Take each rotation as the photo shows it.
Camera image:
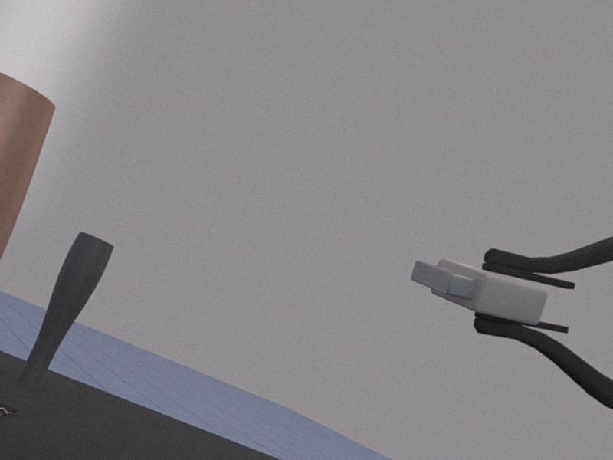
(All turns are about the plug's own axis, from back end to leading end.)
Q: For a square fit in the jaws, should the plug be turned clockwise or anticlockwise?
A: Anticlockwise

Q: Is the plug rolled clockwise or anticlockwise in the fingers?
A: Clockwise
